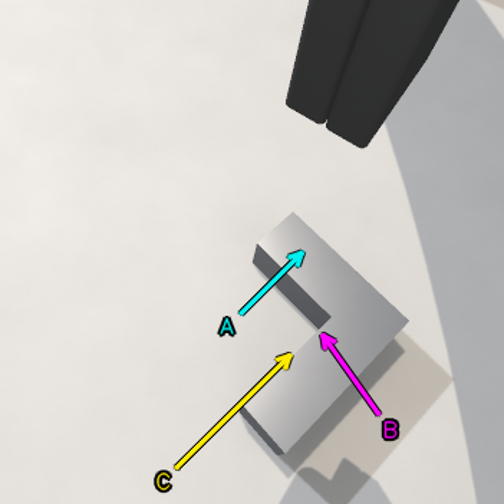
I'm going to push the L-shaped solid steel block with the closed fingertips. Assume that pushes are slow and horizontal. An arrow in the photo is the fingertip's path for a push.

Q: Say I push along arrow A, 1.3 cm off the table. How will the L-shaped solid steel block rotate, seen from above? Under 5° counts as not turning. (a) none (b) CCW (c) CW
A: c
